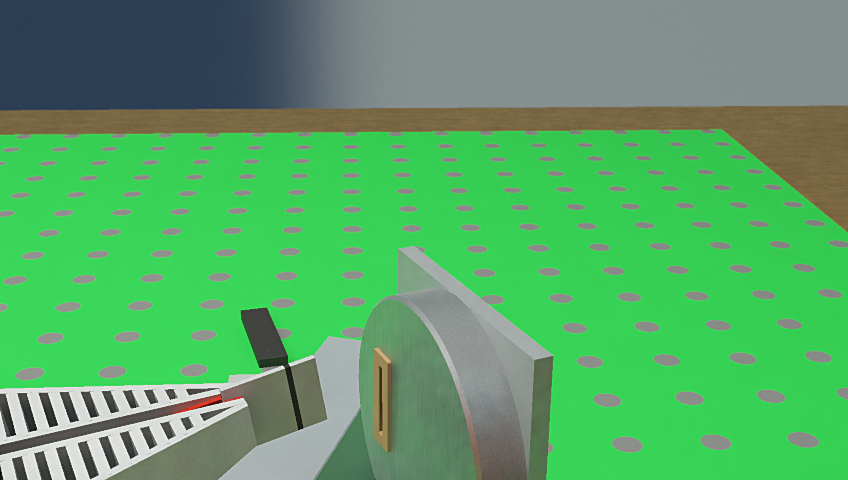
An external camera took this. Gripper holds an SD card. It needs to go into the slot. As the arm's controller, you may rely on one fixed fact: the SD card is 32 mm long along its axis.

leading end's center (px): [320, 387]
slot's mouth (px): [380, 400]
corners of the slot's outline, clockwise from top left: [378, 365], [381, 369], [382, 435], [378, 431]
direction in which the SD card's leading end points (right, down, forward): [0.89, -0.29, 0.35]
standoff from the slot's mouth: 16.8 mm
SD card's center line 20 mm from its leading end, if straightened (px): [261, 399]
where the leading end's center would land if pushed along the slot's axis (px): [367, 377]
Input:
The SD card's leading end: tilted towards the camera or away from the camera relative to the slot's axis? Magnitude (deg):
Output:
towards, 4.3°
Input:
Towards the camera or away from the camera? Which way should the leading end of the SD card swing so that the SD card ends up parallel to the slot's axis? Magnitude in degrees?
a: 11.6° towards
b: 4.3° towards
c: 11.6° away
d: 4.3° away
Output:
d
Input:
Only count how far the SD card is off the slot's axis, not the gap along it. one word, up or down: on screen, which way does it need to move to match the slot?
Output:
down
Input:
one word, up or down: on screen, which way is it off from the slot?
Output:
up
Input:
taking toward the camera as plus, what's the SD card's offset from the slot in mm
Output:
-7.5 mm
